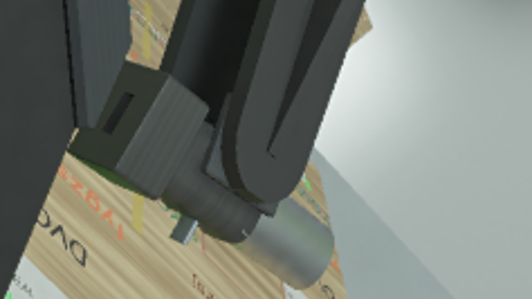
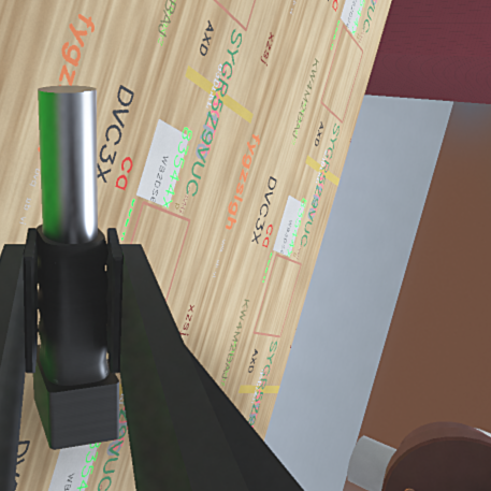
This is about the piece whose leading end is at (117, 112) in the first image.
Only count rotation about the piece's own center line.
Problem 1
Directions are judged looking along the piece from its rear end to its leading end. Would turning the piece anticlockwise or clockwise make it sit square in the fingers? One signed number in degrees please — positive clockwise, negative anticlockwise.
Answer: 13
